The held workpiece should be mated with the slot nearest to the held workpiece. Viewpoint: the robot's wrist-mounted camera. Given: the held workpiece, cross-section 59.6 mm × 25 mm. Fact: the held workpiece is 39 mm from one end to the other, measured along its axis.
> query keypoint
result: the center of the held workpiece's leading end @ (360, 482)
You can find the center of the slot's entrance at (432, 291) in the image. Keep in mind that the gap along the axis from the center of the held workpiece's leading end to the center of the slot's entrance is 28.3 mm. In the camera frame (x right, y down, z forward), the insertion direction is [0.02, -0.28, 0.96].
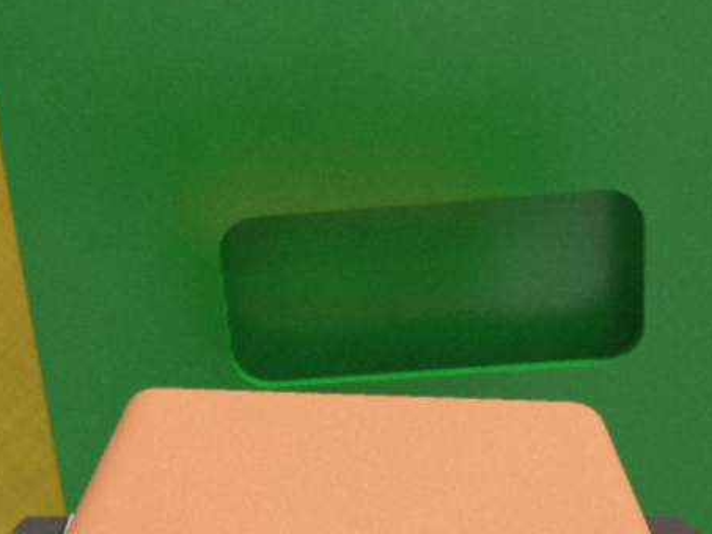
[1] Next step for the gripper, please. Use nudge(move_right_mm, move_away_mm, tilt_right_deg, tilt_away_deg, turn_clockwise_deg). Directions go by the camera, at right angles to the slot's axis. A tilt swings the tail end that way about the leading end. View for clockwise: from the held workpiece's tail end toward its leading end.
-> nudge(13.6, -11.9, 3, 2, -5)

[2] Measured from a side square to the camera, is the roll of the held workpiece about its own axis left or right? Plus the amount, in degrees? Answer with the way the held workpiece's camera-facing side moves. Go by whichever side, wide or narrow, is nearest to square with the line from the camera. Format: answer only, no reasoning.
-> 0°

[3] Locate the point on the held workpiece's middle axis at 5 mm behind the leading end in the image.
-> (359, 505)

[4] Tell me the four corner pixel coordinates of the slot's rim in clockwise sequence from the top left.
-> (214, 219), (645, 186), (644, 360), (234, 389)

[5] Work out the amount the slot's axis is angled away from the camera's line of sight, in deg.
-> 24°

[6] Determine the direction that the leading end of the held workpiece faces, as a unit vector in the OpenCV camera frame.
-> [0.07, -0.26, 0.96]

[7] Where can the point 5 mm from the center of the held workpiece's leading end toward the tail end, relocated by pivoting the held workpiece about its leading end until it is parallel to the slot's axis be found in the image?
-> (361, 506)

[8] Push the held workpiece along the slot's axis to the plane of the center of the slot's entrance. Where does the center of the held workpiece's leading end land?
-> (353, 374)
